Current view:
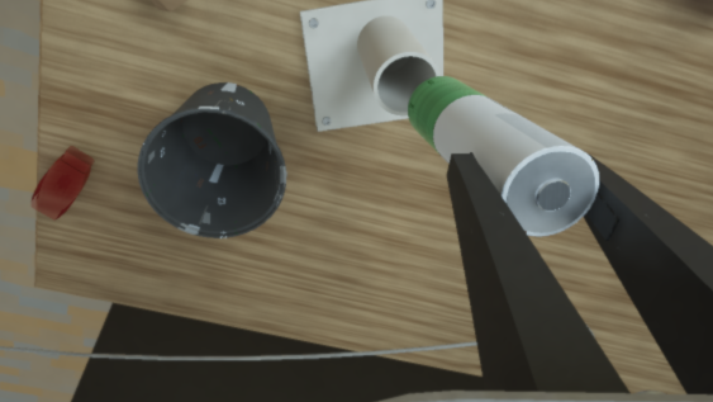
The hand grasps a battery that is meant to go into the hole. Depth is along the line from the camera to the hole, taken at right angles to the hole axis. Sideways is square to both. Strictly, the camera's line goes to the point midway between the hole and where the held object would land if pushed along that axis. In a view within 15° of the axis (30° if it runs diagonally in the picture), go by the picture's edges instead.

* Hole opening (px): (407, 84)
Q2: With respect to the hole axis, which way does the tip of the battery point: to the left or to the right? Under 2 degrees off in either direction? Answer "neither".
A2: Left
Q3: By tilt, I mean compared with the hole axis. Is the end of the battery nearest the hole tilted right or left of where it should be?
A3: left
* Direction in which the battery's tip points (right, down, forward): [-0.06, -0.40, 0.91]
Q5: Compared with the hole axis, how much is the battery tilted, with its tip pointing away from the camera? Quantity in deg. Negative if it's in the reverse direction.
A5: 3
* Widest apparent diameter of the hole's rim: 61 px
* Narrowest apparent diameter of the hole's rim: 54 px
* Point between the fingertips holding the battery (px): (515, 162)
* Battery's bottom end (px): (438, 106)
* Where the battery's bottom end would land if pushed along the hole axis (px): (424, 85)
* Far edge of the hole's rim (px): (420, 107)
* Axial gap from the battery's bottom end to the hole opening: 2.12 cm
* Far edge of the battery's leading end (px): (452, 130)
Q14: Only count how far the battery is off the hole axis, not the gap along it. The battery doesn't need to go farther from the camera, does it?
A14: No, it doesn't.
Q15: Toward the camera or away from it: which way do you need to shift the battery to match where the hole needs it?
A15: Toward
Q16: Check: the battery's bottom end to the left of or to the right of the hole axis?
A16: Right
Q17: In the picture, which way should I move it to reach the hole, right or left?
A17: left
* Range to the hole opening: 20.0 cm
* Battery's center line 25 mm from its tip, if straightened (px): (458, 139)
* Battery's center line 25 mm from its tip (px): (467, 129)
